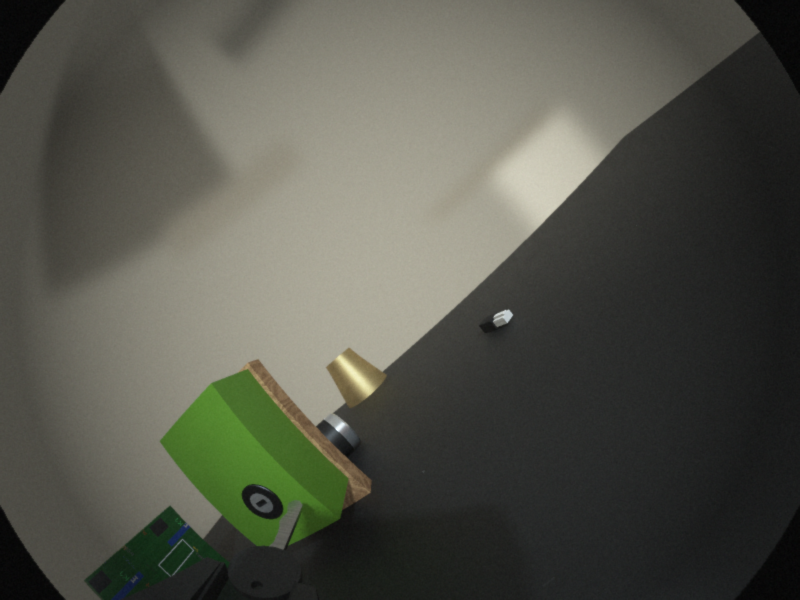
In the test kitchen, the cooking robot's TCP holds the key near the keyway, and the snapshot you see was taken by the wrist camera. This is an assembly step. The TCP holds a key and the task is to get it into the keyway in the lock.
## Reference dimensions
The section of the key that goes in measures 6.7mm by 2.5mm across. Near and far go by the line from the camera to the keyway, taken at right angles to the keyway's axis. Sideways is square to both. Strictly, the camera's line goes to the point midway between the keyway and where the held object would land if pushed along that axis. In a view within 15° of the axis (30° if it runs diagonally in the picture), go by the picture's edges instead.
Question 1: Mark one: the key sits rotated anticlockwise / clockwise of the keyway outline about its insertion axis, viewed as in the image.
clockwise
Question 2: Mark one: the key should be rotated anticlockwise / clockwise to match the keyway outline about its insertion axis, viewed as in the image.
anticlockwise
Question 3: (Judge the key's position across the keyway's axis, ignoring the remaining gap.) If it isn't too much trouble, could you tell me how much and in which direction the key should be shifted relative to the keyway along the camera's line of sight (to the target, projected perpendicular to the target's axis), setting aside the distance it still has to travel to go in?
20 mm away from the camera
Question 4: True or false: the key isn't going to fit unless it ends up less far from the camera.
False
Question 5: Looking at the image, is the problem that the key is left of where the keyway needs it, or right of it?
It's right of it.
